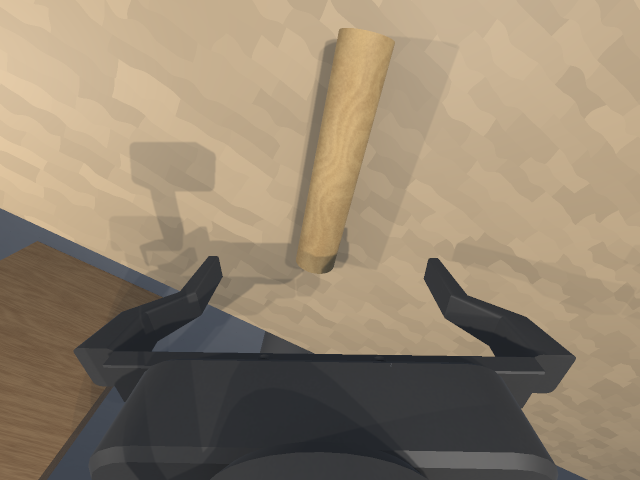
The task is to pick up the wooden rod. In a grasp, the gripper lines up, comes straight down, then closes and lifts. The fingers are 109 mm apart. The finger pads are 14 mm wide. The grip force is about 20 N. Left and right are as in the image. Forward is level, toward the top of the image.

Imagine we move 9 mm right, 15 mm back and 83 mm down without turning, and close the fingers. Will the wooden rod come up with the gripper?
Yes
